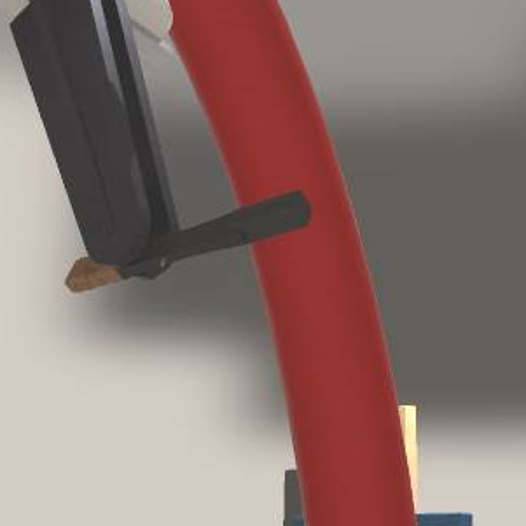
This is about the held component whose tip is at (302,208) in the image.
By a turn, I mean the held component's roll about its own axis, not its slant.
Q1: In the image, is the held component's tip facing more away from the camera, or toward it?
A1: toward
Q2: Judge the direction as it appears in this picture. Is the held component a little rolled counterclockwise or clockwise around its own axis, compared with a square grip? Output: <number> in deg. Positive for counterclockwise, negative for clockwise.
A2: -28
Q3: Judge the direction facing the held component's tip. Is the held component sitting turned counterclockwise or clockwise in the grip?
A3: clockwise
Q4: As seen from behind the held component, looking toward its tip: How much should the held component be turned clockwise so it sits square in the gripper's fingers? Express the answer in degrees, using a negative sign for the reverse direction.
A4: 28
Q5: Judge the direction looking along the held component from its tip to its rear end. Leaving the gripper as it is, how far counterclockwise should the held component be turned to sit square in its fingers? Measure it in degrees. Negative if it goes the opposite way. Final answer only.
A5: 28
